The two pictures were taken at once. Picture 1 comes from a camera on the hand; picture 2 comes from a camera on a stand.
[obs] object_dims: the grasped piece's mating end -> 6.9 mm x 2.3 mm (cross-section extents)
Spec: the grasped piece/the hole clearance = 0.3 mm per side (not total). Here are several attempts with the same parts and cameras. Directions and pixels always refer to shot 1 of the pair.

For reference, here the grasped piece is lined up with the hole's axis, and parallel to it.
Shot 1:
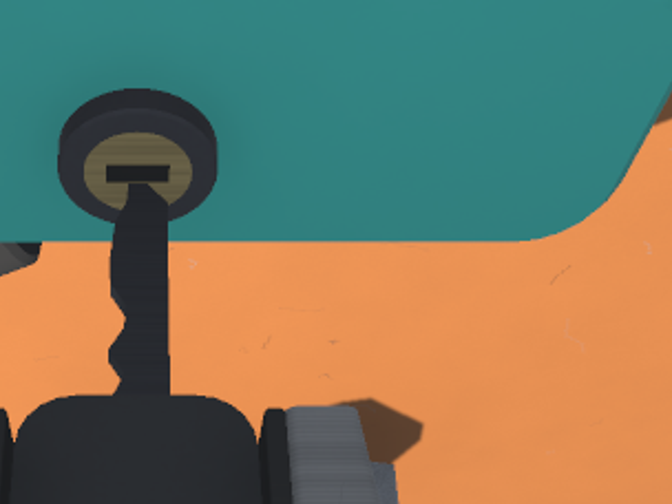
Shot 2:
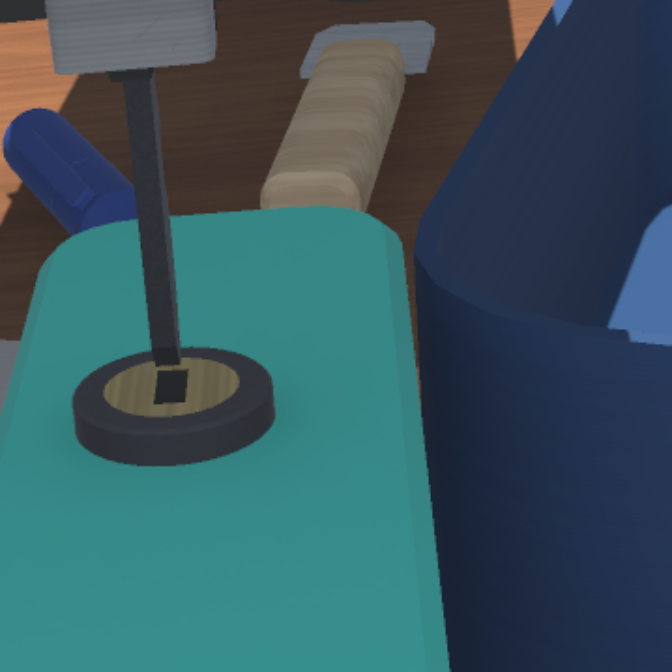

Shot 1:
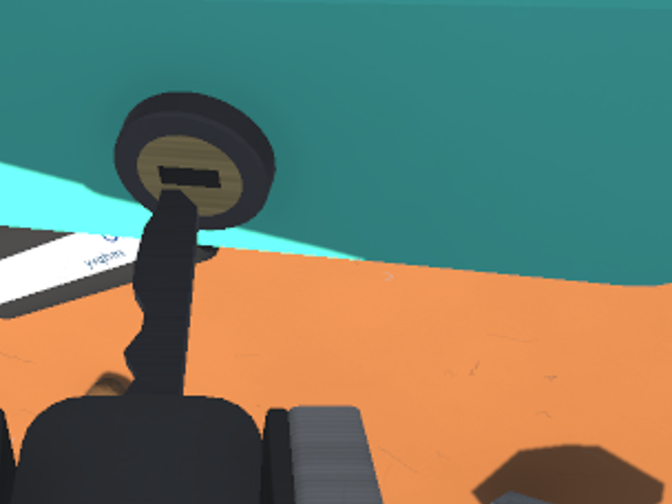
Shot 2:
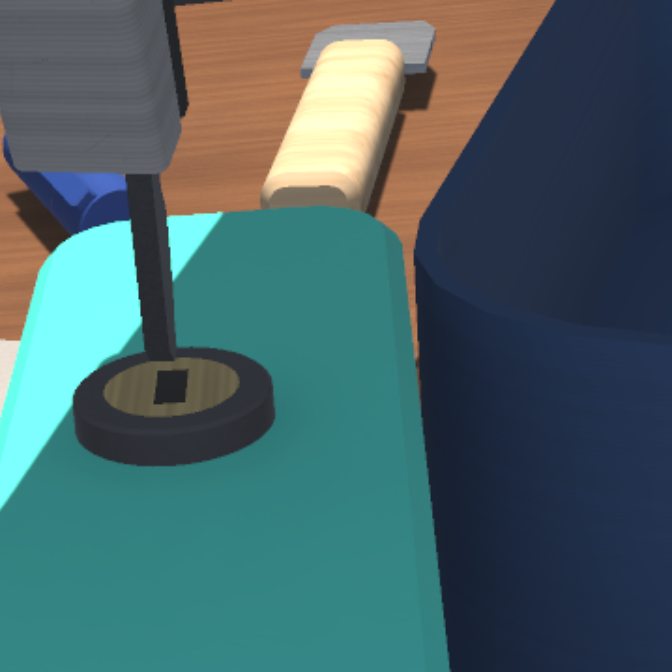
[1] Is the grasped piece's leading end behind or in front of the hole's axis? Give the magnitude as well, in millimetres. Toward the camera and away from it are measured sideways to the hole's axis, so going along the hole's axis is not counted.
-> behind, 1.2 mm

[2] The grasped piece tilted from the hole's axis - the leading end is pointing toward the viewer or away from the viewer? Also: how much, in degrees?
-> away, 6 degrees
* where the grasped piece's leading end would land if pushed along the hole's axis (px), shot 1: (177, 179)

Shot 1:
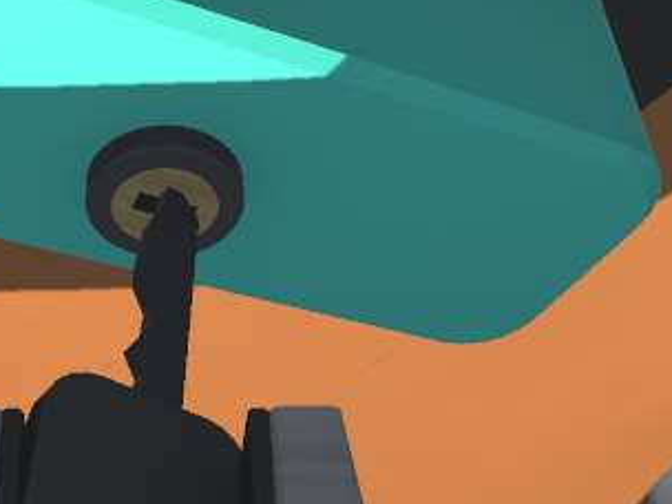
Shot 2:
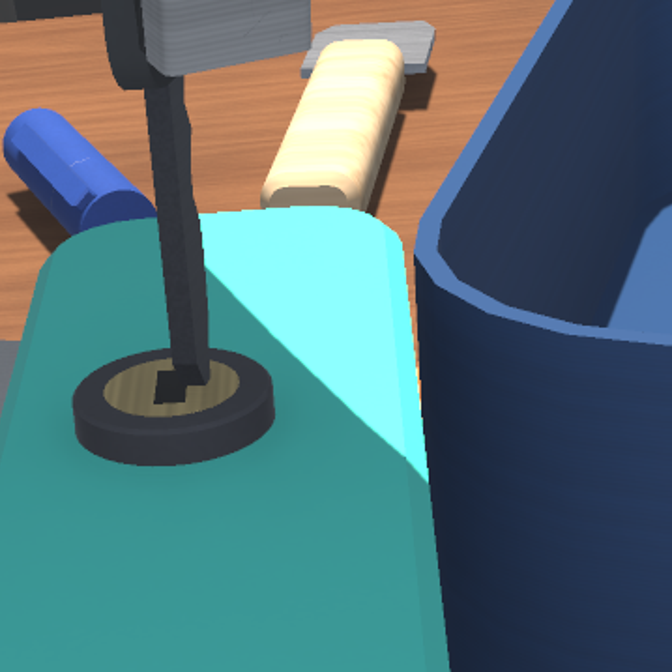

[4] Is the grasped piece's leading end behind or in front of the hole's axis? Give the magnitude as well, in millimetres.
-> in front, 2.3 mm

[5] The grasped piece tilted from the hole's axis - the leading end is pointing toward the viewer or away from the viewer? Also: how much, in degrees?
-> away, 1 degree
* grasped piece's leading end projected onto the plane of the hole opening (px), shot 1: (170, 193)

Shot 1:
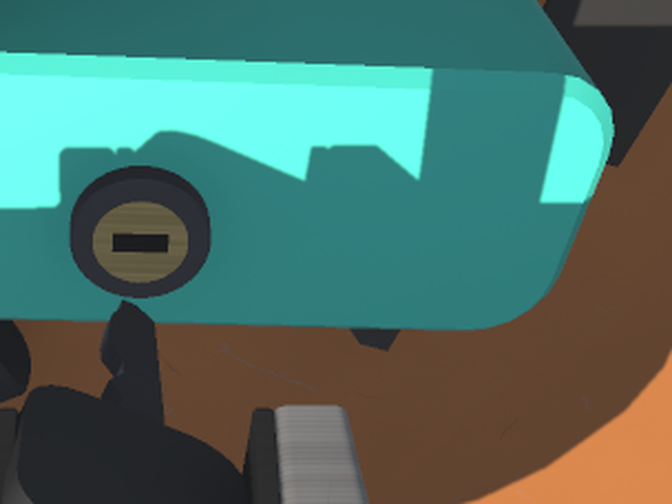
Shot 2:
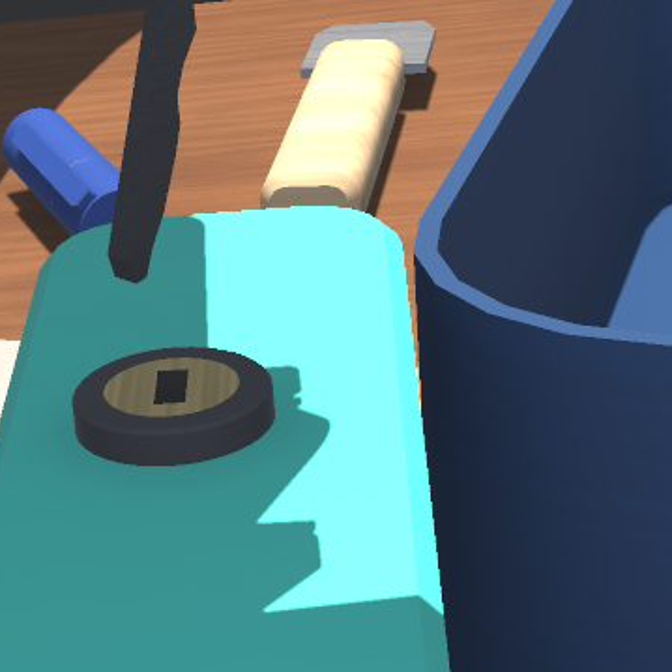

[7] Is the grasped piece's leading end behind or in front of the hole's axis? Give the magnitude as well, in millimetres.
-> behind, 2.8 mm

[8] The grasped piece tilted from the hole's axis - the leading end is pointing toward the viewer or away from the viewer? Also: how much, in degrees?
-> away, 14 degrees
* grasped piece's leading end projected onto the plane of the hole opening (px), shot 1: (125, 260)

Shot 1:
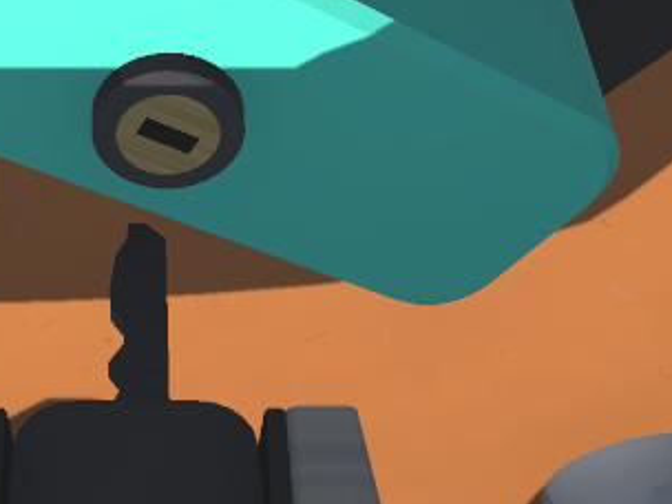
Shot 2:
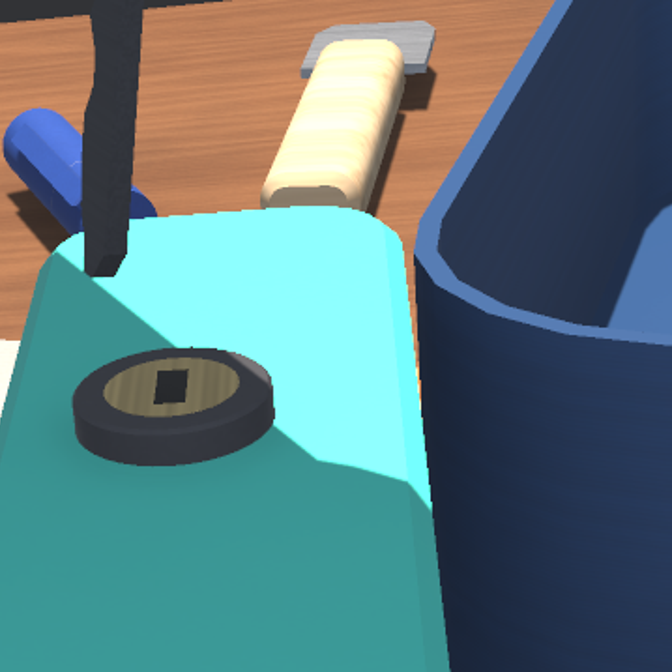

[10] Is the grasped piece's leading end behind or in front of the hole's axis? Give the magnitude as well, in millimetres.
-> behind, 4.5 mm

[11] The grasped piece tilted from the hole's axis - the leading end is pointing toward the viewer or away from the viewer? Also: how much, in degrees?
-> away, 10 degrees
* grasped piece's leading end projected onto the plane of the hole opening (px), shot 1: (137, 163)

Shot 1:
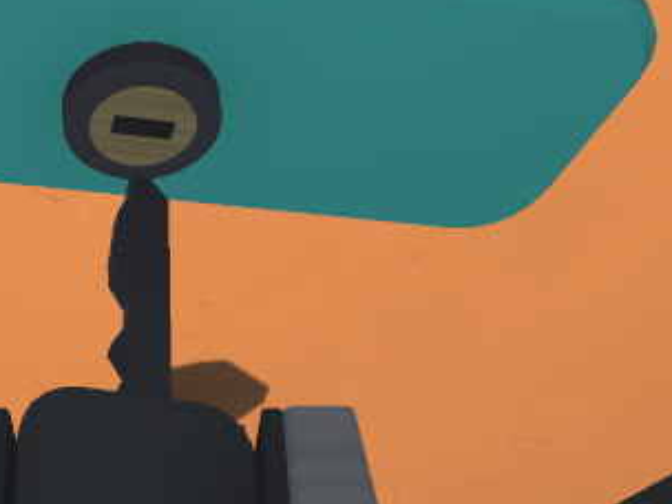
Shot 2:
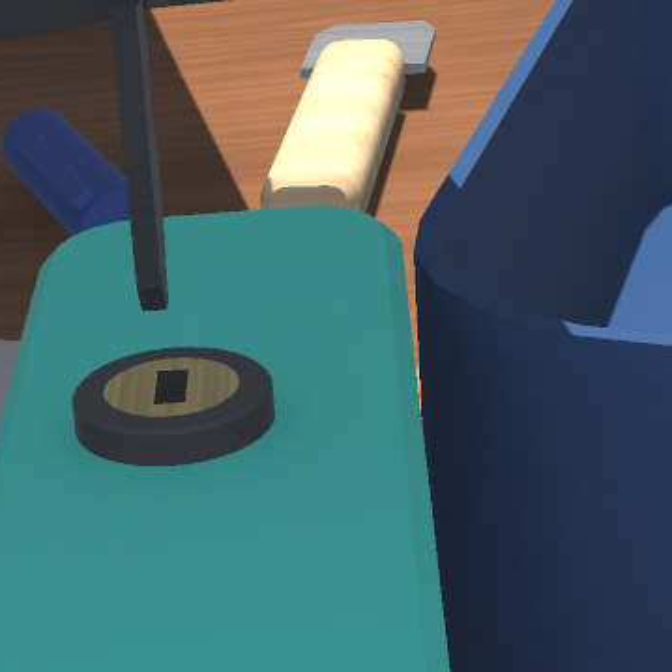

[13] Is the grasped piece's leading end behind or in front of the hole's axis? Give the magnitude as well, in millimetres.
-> behind, 0.5 mm

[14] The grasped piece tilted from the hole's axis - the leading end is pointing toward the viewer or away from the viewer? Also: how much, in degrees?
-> away, 1 degree
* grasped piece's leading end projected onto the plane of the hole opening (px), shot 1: (133, 131)
